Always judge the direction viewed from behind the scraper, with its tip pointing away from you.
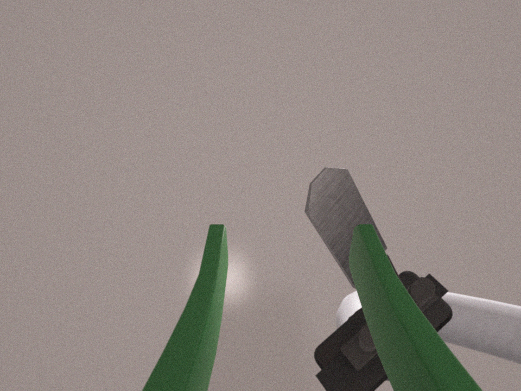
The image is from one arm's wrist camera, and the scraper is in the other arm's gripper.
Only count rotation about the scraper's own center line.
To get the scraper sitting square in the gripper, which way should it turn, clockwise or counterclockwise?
Counterclockwise
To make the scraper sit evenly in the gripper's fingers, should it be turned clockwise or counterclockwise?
Counterclockwise
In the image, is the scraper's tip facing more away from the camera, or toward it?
Toward
